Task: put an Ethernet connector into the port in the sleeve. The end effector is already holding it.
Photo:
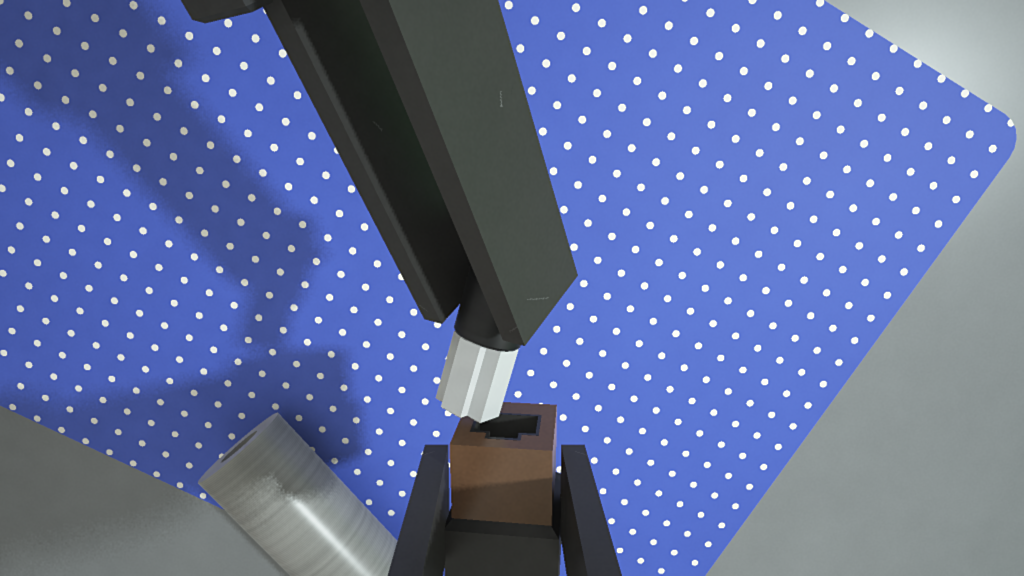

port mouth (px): (506,423)
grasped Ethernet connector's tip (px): (466,408)
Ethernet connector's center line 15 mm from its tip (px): (486,339)
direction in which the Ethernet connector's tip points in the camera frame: [-0.27, 0.95, 0.16]
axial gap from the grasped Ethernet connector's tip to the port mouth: 3 mm
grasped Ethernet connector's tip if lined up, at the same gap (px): (506,410)
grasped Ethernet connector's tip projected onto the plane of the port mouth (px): (467,421)
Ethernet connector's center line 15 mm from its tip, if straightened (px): (464,338)
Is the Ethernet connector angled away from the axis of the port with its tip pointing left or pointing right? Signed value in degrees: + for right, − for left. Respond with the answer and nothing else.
-16
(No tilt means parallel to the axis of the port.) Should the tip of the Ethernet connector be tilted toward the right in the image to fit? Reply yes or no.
yes
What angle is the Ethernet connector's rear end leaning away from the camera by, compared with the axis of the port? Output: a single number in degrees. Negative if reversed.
4
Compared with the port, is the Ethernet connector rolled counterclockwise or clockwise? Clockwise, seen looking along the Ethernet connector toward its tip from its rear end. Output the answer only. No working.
clockwise
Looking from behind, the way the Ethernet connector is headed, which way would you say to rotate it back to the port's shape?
Counterclockwise.
